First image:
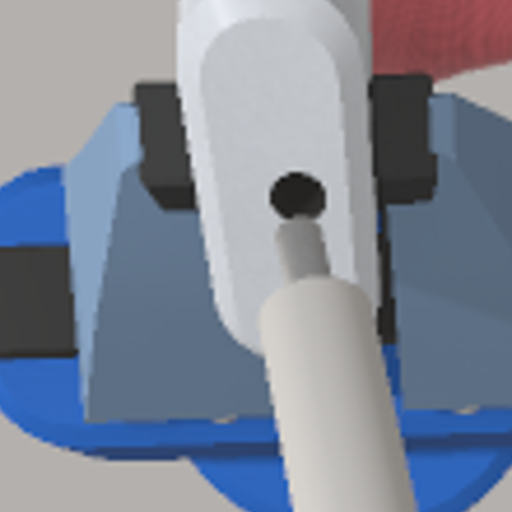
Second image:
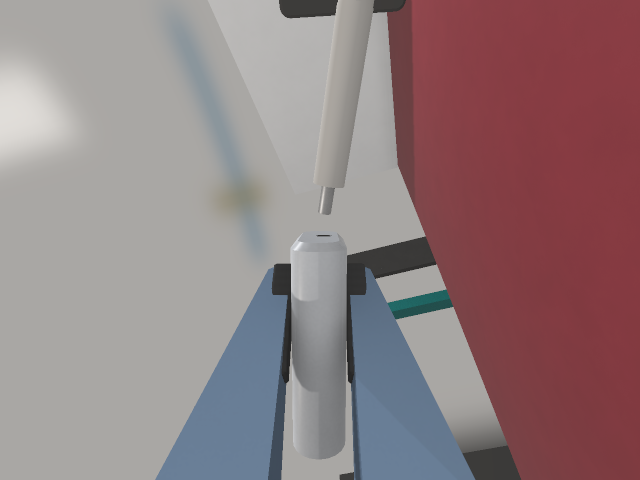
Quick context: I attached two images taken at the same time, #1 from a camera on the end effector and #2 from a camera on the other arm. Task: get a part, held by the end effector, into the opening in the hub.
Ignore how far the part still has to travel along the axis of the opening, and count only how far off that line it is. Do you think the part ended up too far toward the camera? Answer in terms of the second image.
No

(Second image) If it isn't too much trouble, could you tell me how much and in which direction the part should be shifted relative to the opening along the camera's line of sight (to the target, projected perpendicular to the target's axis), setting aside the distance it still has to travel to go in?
1 mm toward the camera

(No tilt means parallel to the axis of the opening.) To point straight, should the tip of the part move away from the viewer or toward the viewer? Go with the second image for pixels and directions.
toward

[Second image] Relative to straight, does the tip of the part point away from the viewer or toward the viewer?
away

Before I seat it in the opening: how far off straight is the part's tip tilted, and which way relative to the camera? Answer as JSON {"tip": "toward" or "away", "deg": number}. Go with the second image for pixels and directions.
{"tip": "away", "deg": 13}

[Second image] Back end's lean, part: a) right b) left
a

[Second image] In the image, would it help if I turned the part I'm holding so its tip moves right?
Yes

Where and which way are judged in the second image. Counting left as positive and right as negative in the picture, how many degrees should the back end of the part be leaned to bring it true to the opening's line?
8°
